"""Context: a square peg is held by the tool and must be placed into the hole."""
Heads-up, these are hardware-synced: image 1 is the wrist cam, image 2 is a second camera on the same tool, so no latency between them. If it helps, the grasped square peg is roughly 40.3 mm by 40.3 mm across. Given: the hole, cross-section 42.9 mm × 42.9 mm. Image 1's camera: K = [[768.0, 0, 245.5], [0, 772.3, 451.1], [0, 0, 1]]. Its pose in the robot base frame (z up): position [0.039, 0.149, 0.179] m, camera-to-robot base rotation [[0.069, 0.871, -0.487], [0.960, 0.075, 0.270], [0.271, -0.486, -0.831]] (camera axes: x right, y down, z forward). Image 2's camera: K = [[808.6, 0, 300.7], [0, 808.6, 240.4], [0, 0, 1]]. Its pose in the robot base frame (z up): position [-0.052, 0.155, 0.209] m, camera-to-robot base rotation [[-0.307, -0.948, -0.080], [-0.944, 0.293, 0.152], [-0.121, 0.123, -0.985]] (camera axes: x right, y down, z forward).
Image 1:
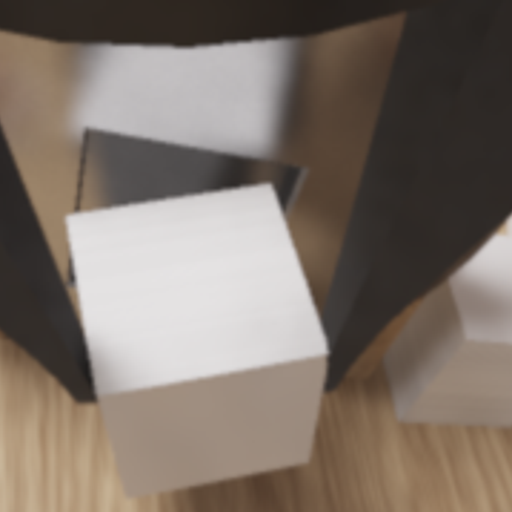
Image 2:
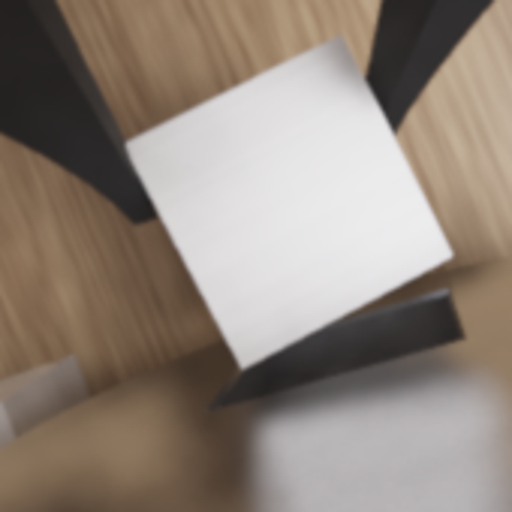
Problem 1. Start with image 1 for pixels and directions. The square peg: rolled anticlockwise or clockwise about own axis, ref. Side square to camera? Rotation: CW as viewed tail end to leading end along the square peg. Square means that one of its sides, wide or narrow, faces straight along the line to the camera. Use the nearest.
clockwise
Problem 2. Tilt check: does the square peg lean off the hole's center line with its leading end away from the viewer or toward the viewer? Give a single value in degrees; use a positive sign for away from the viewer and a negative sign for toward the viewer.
0
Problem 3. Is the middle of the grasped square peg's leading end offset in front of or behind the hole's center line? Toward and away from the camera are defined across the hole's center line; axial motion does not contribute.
behind
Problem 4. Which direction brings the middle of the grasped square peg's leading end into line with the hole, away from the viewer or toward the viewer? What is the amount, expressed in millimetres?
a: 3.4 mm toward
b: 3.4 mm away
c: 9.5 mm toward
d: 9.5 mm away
a
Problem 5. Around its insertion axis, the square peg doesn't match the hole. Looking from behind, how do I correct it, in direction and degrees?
Clockwise by 15°
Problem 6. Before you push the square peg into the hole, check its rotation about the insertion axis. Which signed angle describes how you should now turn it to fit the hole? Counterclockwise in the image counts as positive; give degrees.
-15°
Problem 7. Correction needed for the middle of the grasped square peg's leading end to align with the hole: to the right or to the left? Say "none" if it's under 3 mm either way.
none
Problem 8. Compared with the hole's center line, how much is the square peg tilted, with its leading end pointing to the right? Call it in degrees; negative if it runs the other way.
-9
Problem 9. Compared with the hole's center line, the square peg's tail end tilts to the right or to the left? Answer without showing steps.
right
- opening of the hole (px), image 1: [178, 231]
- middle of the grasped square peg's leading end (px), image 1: [176, 271]
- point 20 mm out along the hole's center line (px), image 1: [181, 303]
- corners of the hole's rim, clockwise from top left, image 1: [89, 131], [303, 171], [245, 307], [70, 284]
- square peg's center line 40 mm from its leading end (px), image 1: [215, 426]
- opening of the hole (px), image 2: [342, 342]
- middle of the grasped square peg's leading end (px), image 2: [330, 299]
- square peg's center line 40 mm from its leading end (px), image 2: [234, 113]
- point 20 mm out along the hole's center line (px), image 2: [309, 243]
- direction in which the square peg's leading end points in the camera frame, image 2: [0.46, 0.89, 0.08]
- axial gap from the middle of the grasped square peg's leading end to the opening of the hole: 8.1 mm
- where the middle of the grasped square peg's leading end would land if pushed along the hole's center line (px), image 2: [342, 338]
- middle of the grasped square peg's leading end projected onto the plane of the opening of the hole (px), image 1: [175, 243]
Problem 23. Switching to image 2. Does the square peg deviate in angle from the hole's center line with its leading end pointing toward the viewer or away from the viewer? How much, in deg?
0 deg
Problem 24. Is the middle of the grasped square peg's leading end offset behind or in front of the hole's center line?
behind
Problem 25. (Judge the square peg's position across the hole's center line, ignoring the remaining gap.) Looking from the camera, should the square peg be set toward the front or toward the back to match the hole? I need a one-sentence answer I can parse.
It should be set toward the front.
